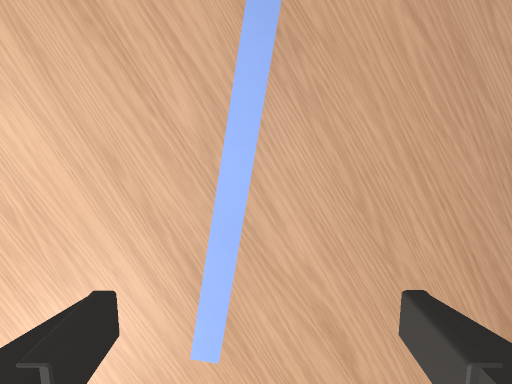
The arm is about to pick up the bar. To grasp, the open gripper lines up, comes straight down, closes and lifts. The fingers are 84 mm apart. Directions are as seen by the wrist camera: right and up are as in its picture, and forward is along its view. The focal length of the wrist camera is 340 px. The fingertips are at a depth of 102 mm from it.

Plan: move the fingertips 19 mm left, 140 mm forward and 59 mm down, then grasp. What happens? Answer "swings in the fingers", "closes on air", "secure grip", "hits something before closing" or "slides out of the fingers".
secure grip
